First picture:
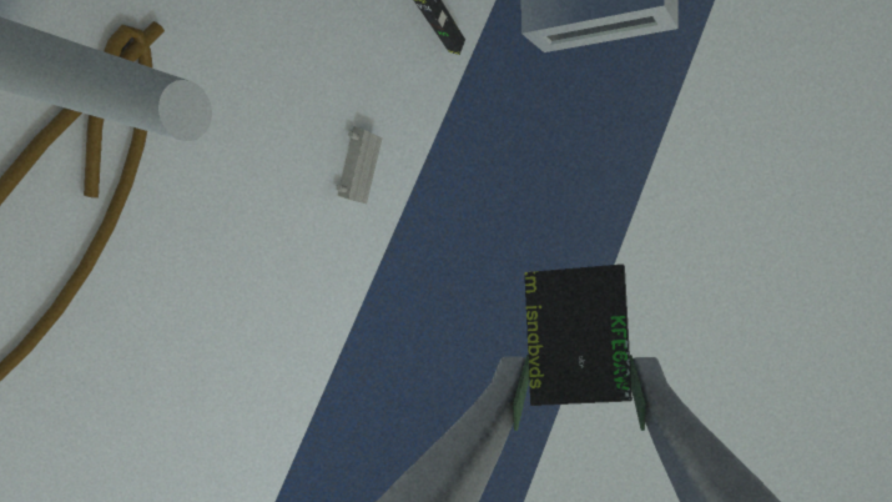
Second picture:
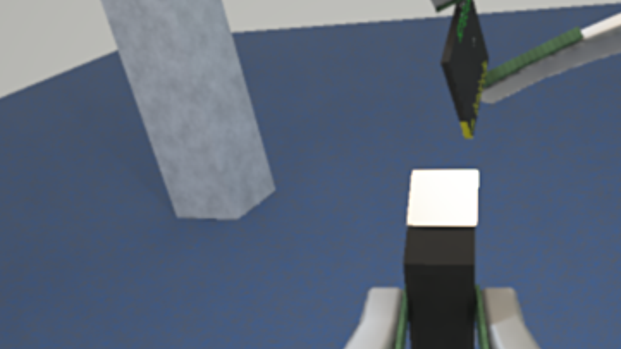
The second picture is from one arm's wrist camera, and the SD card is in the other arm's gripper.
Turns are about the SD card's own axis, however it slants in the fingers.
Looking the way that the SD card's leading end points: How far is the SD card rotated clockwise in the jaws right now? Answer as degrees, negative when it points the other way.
-11
